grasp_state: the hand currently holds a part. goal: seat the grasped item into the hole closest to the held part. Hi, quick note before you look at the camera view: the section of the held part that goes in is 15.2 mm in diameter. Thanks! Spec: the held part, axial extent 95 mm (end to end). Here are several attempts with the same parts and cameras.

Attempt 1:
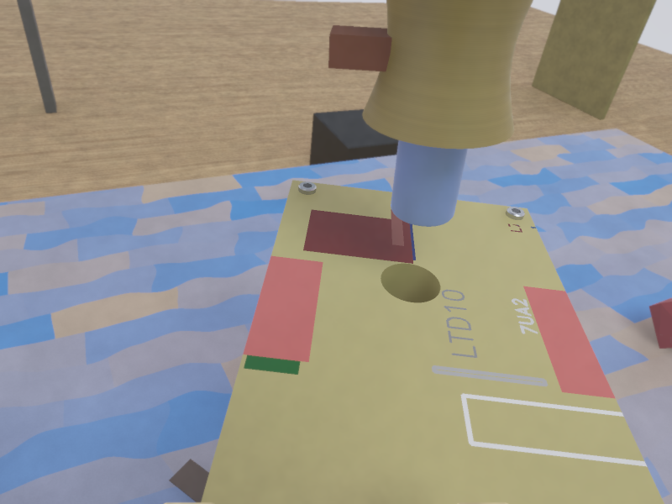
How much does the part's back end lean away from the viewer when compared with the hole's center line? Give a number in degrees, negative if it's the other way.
1
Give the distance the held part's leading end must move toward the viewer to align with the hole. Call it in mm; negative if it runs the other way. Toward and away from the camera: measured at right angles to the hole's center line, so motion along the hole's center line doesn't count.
3.2
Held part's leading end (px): (421, 210)
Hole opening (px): (410, 282)
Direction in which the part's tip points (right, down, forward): [-0.04, 0.82, 0.57]

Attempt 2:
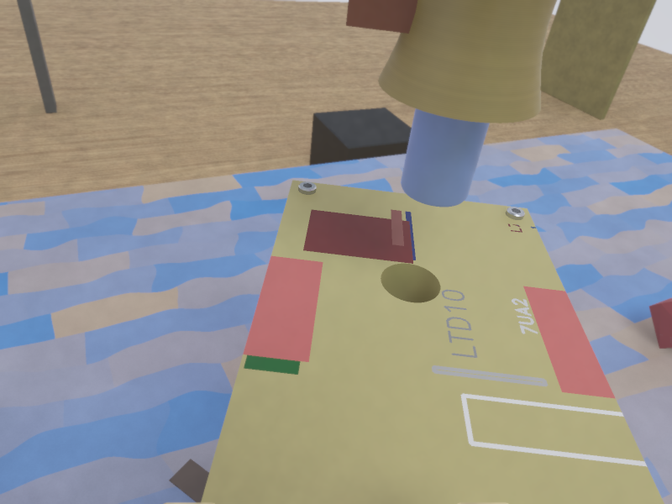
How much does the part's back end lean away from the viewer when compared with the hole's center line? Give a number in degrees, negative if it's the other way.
0
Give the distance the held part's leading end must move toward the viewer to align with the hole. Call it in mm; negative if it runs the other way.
0.0
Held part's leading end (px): (433, 189)
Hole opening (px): (410, 282)
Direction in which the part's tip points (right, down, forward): [-0.10, 0.80, 0.60]

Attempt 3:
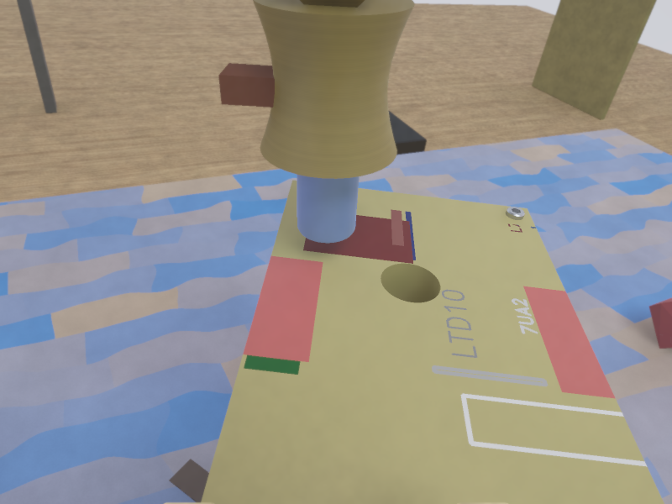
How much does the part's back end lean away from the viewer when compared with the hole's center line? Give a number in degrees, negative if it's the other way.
0
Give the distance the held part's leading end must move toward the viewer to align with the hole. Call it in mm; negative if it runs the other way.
6.4
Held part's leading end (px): (326, 227)
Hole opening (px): (410, 282)
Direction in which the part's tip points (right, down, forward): [-0.04, 0.81, 0.59]
